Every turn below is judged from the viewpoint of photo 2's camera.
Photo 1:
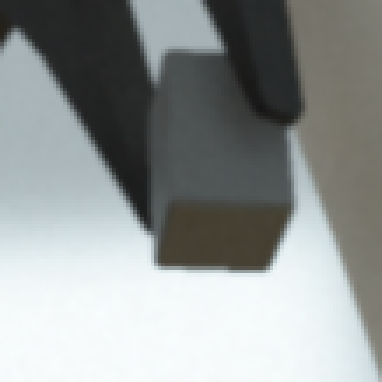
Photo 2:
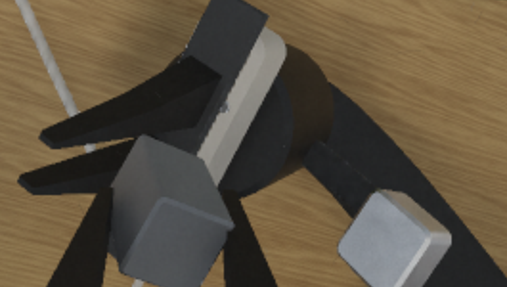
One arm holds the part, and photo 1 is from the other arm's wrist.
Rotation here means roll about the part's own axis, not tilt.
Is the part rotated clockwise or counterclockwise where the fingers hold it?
clockwise
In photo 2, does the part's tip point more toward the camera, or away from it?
away
